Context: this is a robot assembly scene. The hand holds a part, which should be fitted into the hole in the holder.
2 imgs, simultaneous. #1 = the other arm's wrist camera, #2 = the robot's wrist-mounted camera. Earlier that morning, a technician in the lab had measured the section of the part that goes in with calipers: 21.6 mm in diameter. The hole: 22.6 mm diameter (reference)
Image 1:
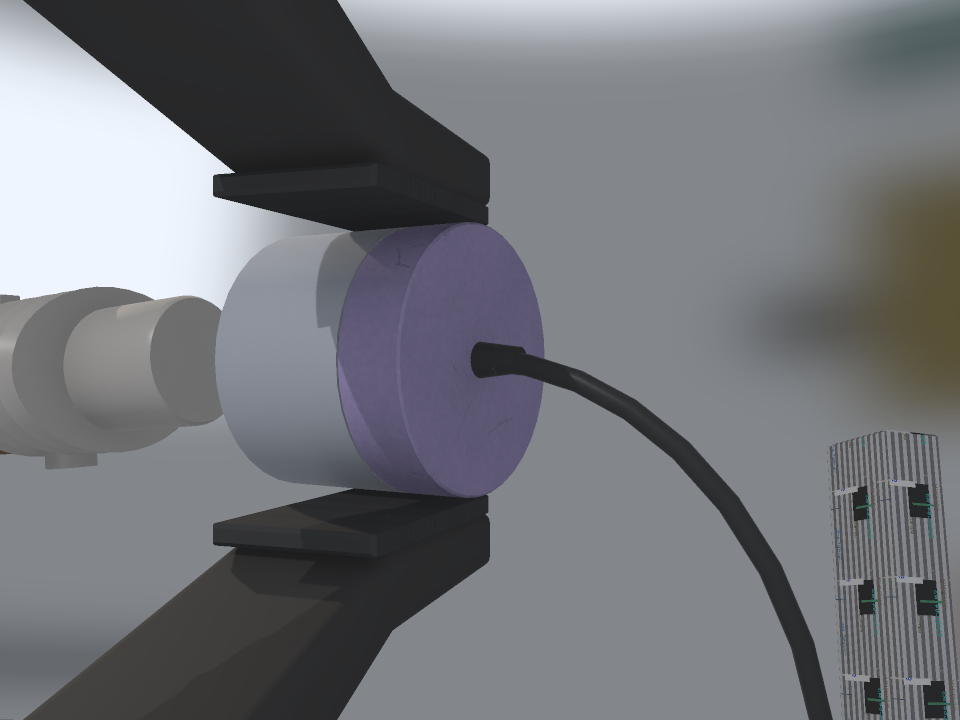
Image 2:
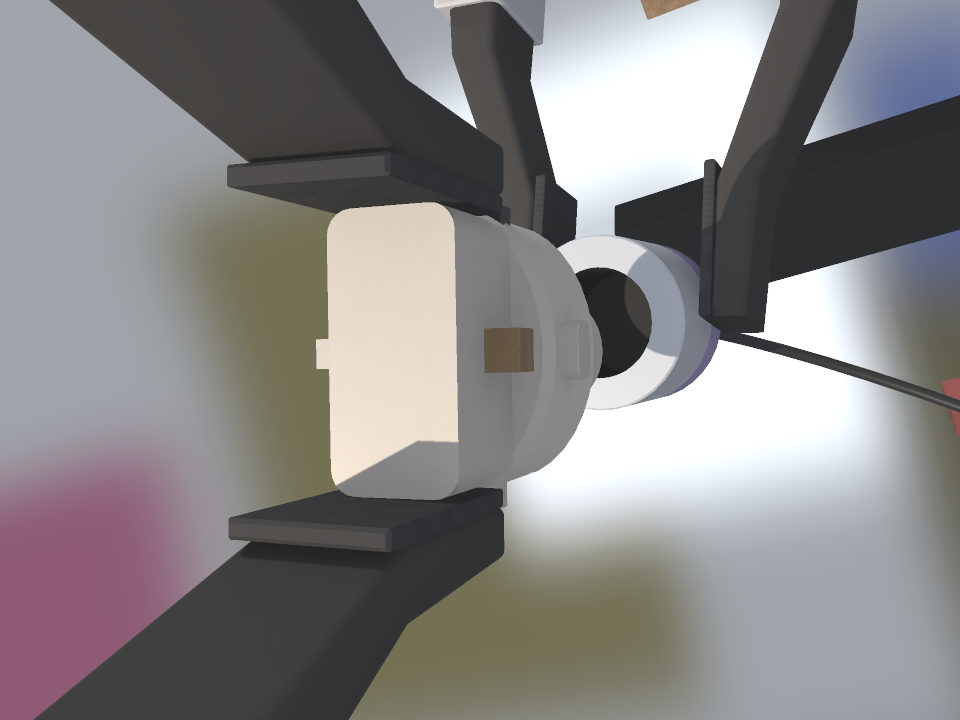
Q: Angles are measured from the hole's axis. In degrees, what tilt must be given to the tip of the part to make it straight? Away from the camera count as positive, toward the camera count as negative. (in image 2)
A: -5°
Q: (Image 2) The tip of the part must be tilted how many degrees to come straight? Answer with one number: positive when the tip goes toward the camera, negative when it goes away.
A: +5°
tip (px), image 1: [199, 359]
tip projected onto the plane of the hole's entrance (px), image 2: [598, 347]
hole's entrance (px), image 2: [598, 322]
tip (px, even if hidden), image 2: [545, 351]
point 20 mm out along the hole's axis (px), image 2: [560, 323]
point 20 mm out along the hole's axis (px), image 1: [208, 359]
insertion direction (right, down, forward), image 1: [0.85, 0.00, -0.53]
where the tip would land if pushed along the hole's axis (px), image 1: [327, 359]
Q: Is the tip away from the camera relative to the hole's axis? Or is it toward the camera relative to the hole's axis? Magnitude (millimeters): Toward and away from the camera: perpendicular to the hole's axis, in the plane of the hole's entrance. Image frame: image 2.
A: away, 0.2 mm
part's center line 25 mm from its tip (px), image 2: [495, 351]
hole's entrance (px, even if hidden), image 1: [305, 359]
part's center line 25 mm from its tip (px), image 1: [97, 371]
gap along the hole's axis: 27.5 mm
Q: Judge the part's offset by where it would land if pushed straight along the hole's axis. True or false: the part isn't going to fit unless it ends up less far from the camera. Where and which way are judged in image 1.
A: True
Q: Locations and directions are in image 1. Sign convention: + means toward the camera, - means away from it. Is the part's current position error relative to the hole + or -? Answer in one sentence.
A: The error is -.
